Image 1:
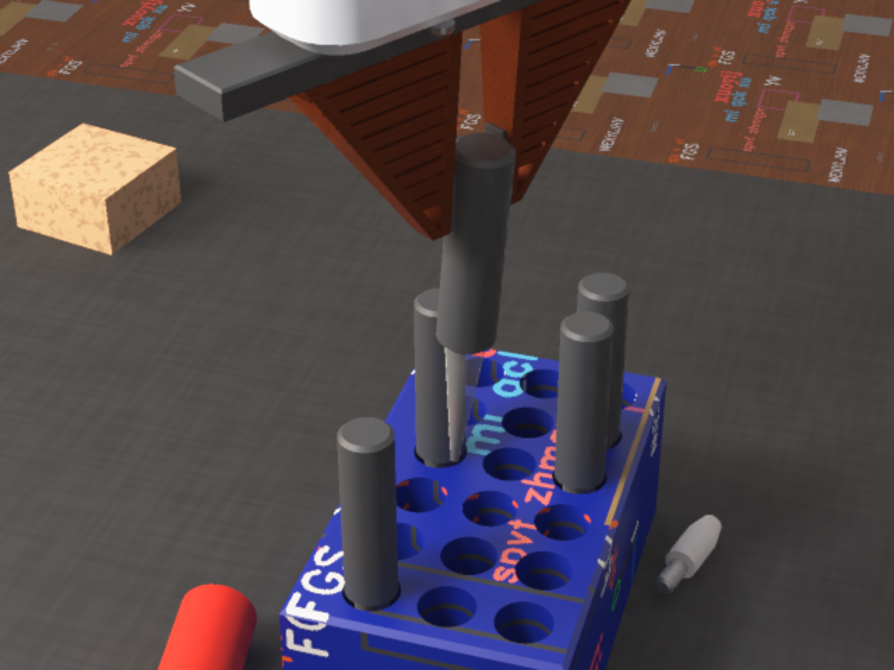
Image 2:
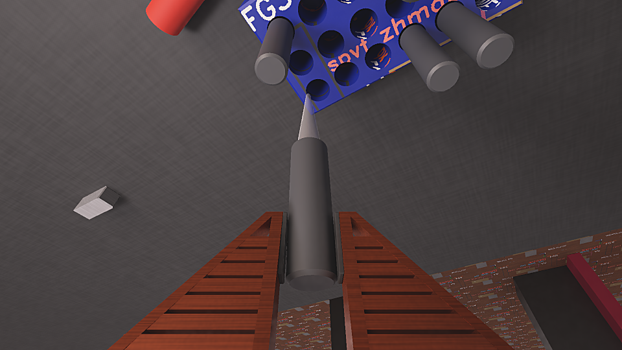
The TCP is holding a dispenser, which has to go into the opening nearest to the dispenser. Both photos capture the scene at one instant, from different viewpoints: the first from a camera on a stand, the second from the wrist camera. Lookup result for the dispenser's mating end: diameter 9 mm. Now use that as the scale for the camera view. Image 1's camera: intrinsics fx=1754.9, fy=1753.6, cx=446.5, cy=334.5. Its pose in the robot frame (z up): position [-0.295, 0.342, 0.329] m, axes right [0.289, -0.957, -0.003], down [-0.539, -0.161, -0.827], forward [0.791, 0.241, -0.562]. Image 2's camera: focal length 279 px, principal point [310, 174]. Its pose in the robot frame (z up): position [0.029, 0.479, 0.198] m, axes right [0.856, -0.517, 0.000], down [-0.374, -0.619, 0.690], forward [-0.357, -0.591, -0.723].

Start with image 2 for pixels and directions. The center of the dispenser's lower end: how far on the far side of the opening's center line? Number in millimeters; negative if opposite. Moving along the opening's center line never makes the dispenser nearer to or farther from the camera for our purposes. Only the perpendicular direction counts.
-2

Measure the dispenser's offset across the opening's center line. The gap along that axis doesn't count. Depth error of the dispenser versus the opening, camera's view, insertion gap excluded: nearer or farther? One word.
nearer

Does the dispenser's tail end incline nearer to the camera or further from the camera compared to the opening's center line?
Further

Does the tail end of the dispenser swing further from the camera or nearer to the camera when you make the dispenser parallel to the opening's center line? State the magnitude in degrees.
Nearer, 5°

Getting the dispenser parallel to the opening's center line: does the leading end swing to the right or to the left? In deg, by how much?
Right, 1°

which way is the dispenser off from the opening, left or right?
right

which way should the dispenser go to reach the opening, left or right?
left
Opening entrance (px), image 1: [446, 606]
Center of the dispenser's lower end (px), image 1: [454, 458]
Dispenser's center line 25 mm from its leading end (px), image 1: [462, 370]
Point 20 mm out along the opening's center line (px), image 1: [446, 541]
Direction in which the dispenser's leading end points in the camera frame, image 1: [-0.07, 0.79, 0.60]
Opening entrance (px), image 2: [300, 63]
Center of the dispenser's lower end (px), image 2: [308, 95]
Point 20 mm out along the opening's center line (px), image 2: [299, 79]
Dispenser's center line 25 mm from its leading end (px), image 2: [308, 133]
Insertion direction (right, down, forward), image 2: [0.00, -0.69, 0.72]
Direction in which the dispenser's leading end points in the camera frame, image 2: [-0.02, -0.75, 0.66]
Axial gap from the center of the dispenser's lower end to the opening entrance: 40 mm
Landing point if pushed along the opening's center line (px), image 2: [308, 59]
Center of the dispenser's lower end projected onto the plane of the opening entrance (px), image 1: [454, 593]
